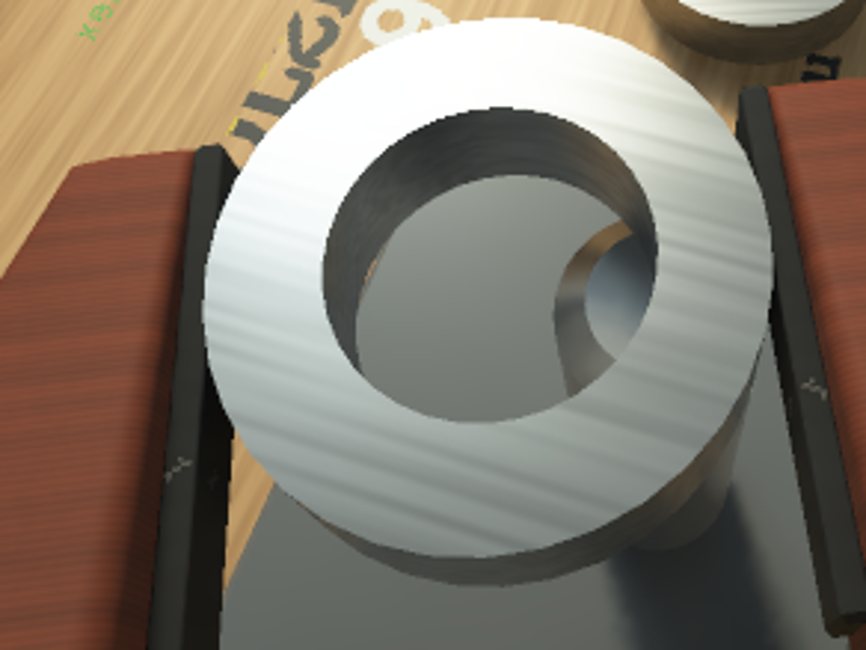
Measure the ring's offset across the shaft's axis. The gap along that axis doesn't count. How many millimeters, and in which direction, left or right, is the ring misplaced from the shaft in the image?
9 mm, left
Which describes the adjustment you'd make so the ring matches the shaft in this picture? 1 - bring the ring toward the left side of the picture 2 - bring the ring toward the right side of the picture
2
